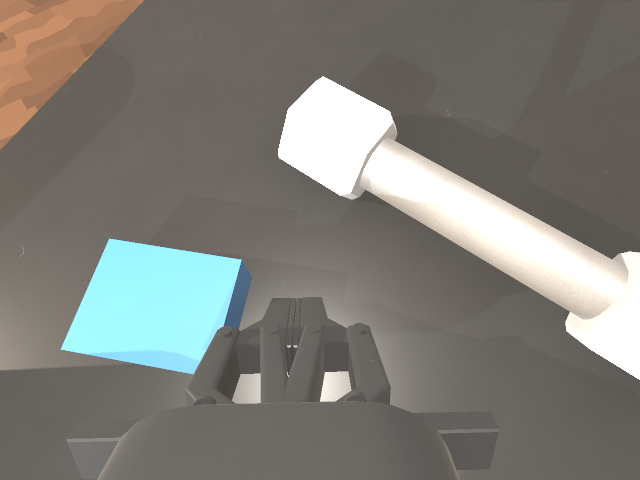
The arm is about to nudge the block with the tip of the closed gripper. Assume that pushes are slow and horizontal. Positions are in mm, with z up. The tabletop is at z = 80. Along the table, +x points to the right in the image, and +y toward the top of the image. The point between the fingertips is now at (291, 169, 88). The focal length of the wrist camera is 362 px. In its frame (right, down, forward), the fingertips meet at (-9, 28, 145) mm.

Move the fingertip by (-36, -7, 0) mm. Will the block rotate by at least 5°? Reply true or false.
true

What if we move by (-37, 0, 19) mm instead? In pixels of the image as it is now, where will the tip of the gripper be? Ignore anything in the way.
(189, 299)

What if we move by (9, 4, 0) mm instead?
(319, 300)
